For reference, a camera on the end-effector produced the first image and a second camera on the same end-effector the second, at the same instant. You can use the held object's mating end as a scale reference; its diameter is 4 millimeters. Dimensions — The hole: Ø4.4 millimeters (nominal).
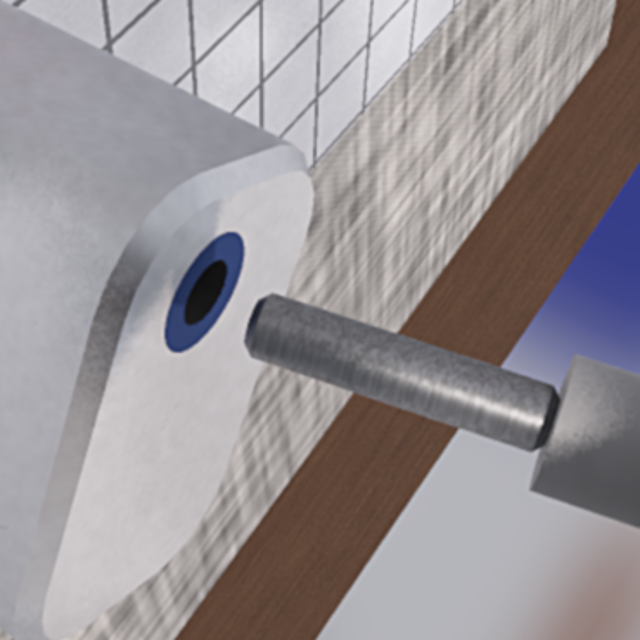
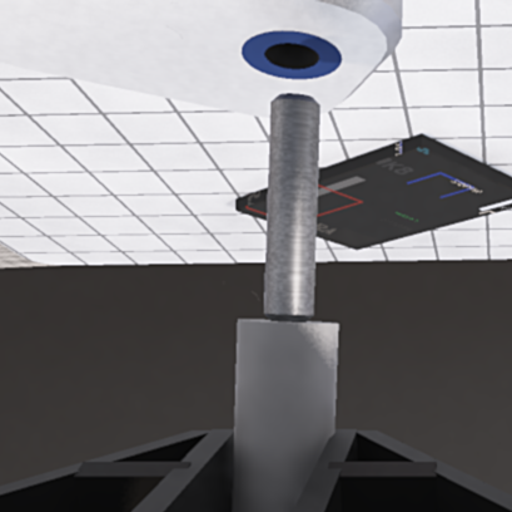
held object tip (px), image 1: (252, 321)
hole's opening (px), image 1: (205, 292)
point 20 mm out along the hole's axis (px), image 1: (500, 456)
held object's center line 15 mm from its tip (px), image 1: (500, 405)
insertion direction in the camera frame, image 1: [-0.82, -0.46, 0.35]
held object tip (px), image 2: (295, 96)
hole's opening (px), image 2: (292, 55)
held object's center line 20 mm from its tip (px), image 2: (287, 346)
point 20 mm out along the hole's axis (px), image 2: (284, 294)
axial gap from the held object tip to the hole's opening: 0.38 cm
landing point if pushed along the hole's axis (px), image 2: (297, 52)
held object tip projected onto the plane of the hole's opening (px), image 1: (199, 292)
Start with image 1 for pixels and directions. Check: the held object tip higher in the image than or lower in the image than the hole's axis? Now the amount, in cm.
0.02 cm lower
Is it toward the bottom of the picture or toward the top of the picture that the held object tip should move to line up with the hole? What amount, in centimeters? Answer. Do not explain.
0.02 cm up
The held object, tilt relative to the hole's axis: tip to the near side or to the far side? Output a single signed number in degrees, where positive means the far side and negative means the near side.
-10.2
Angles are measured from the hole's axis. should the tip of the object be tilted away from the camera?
yes
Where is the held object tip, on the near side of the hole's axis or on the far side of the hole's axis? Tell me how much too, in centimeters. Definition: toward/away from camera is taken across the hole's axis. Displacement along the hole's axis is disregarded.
0.07 cm to the near side
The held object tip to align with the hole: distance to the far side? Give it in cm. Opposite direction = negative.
0.07
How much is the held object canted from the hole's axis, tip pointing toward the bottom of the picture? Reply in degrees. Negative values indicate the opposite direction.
10.3
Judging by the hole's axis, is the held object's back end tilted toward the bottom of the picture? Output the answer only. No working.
no
